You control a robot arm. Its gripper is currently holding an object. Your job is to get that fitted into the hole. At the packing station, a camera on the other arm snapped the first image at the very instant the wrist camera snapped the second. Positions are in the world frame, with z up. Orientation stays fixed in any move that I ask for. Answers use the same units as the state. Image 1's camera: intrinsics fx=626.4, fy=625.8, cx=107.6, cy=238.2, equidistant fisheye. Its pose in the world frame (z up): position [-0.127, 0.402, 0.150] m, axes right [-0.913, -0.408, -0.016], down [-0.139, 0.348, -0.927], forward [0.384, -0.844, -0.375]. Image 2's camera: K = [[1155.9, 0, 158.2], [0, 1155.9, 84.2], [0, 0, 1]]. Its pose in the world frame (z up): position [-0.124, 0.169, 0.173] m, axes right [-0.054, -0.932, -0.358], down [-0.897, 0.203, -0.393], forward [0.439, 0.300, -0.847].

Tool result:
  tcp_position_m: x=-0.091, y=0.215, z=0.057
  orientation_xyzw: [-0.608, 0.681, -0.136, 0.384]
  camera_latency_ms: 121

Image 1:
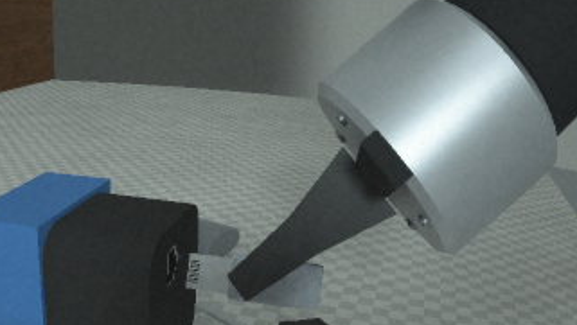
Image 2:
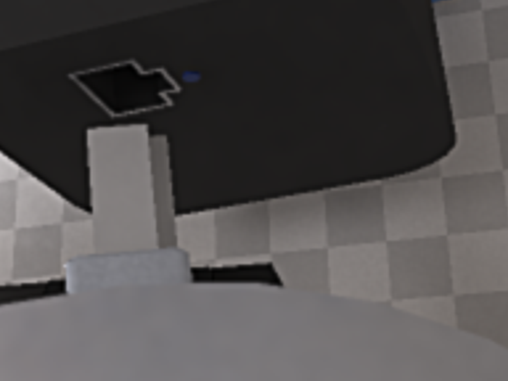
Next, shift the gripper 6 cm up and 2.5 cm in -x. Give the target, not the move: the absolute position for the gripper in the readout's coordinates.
x=-0.116, y=0.215, z=0.117
